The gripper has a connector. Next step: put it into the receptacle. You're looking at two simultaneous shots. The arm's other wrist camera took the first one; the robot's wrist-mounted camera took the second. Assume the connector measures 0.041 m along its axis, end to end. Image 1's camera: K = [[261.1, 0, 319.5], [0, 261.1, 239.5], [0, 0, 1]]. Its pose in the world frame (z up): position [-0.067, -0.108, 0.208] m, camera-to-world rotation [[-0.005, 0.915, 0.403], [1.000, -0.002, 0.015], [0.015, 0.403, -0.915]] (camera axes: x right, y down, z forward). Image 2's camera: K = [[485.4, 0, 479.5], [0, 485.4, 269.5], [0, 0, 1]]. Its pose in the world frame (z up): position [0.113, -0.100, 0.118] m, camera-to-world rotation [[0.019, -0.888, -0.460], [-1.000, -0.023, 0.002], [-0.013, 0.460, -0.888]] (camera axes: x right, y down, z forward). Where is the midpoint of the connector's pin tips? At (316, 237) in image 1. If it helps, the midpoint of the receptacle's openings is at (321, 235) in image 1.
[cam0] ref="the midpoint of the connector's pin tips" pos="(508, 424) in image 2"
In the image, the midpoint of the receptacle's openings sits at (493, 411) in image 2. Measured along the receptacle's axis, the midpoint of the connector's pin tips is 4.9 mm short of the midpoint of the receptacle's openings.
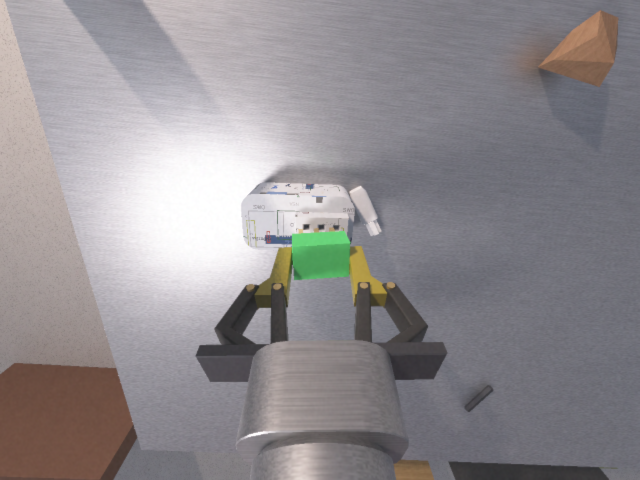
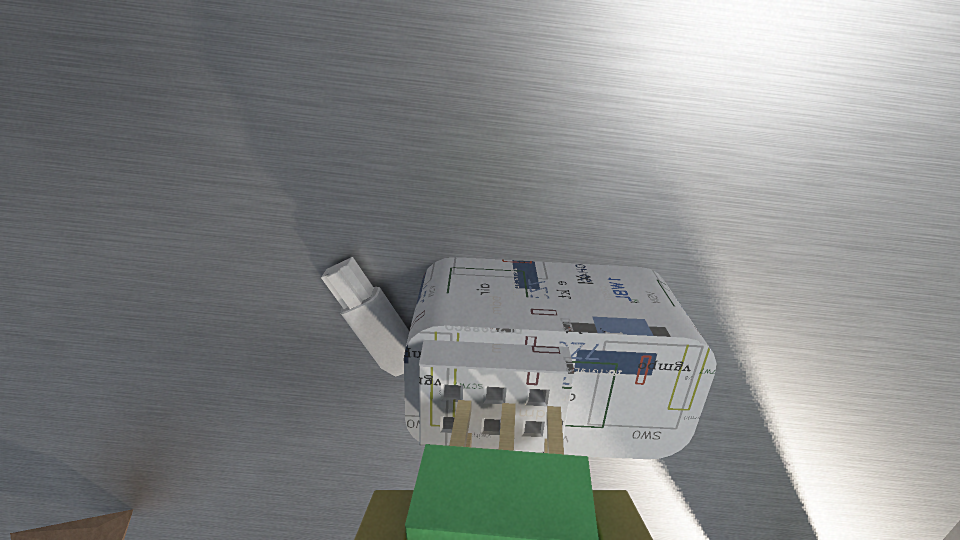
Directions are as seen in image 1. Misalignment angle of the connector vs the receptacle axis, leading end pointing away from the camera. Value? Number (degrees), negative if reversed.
0

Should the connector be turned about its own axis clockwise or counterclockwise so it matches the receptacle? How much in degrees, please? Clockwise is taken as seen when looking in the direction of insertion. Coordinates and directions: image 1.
Clockwise, 3°

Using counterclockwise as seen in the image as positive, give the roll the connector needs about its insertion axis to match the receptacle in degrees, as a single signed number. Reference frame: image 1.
-3

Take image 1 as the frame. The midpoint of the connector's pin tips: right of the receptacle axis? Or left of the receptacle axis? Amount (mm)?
Left, 4.1 mm

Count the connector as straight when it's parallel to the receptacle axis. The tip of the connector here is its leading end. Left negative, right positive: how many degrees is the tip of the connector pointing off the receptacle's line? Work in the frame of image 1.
-5°

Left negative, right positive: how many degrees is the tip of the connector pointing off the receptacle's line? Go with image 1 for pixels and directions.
-5°
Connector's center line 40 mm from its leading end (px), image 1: (321, 261)
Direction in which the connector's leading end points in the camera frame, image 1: [-0.10, -0.40, 0.91]
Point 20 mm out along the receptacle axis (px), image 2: (494, 469)
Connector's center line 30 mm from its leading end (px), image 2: (502, 524)
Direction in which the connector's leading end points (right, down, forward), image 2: [0.10, -0.46, 0.88]
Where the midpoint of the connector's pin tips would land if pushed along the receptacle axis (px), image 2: (507, 411)
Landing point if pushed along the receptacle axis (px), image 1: (316, 235)
